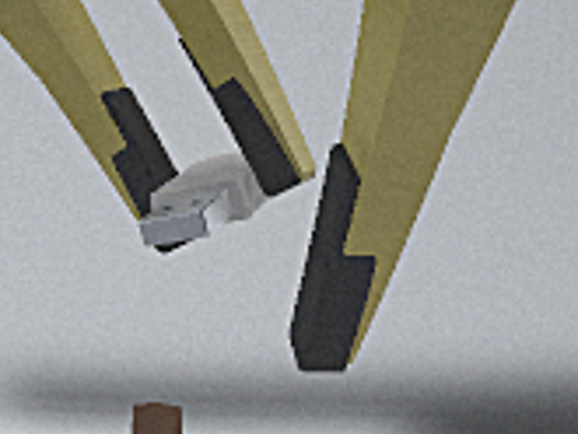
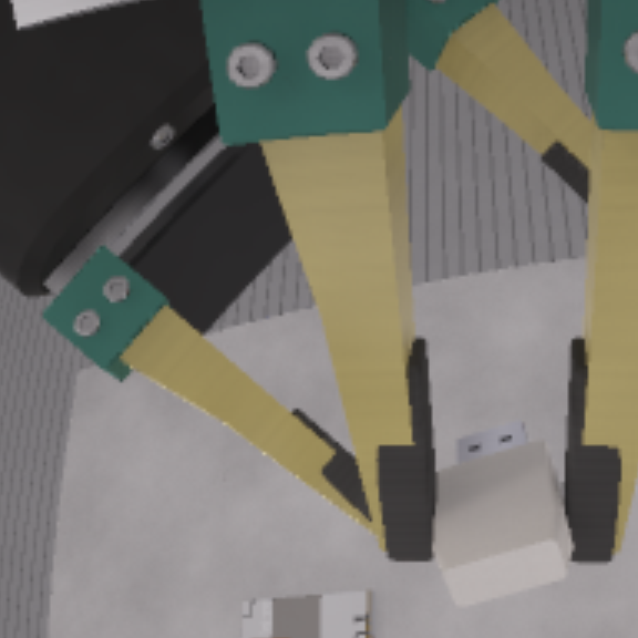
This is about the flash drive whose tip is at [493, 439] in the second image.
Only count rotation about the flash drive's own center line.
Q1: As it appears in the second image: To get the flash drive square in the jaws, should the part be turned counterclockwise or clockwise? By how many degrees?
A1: clockwise, 17°
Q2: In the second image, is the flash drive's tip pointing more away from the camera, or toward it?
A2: away
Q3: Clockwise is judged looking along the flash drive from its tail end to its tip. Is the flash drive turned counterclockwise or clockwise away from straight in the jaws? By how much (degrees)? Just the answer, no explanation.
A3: counterclockwise, 17°
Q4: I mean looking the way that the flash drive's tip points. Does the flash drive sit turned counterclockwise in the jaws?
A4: yes
